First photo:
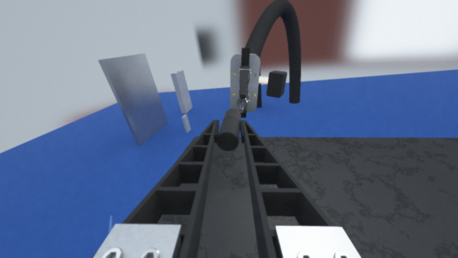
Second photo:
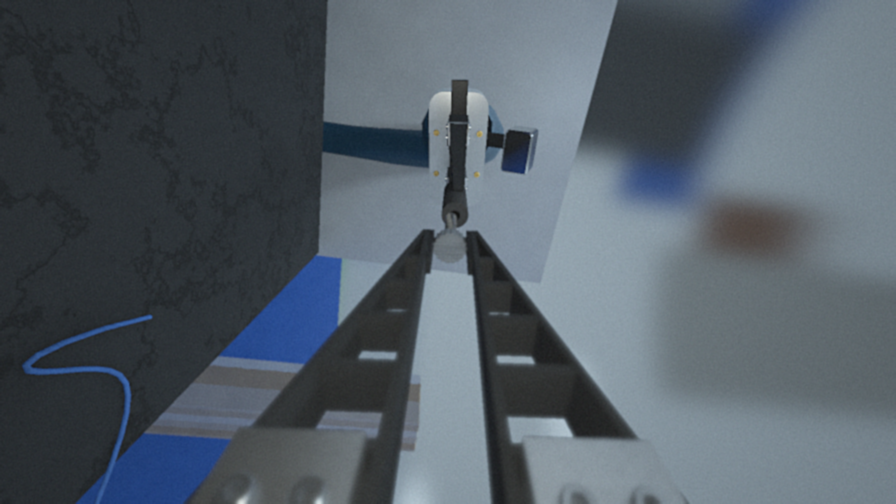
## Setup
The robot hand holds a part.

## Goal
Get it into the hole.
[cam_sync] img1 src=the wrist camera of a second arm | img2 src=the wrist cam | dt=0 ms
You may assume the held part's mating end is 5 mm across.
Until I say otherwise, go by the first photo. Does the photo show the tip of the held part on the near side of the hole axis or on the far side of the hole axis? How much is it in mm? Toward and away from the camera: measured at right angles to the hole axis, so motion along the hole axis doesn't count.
Far side, 1.3 mm

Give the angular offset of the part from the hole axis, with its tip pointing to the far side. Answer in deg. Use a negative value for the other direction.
0
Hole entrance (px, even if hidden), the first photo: [233, 116]
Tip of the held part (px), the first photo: [241, 110]
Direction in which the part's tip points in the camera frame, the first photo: [-0.10, 0.42, -0.90]
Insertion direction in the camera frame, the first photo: [-0.10, 0.42, -0.90]
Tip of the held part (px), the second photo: [450, 217]
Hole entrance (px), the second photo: [454, 215]
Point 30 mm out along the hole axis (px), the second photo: [454, 240]
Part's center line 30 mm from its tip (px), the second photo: [449, 247]
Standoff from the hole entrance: 20.1 mm
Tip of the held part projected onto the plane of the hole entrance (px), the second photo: [451, 203]
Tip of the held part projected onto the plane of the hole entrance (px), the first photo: [240, 118]
